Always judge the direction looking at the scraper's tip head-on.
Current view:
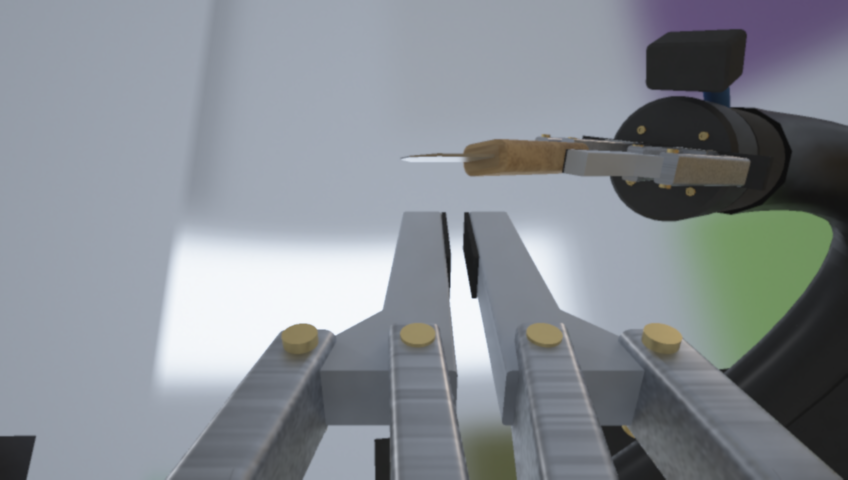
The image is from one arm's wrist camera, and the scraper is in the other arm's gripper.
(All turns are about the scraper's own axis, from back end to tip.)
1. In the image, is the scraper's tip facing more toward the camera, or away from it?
toward
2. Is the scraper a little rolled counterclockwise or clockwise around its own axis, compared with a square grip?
counterclockwise
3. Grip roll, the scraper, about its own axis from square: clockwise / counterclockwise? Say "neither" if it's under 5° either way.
counterclockwise
